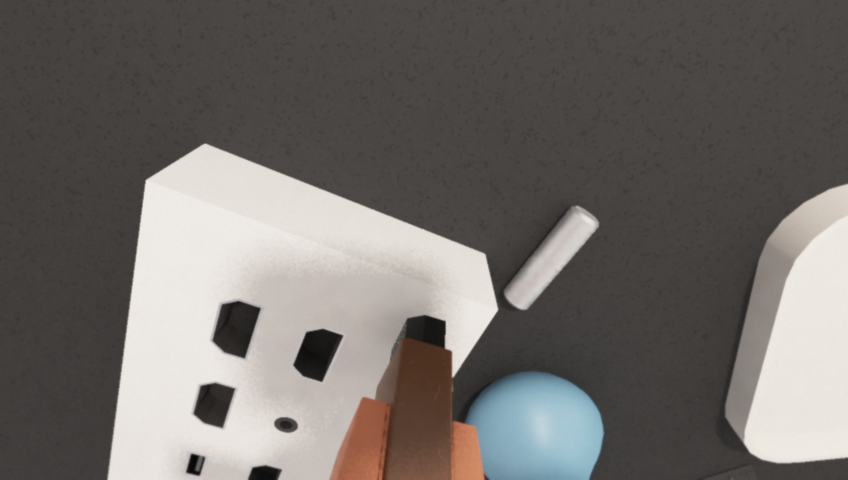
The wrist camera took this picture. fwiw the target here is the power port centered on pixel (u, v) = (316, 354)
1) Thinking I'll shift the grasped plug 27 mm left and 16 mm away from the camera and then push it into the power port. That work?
Not yet. Tilt the grasped plug's tail end 9 degrees toward the camera, pivoting on its tip. Turn it 4 degrees clockwise, as seen from its tail end. Then make that move, and slide it straight in.
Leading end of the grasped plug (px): [415, 338]
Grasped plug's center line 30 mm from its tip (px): [405, 448]
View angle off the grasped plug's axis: 51 degrees
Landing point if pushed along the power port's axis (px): [416, 327]
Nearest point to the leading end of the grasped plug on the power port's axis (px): [312, 365]
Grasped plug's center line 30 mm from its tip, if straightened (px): [412, 436]
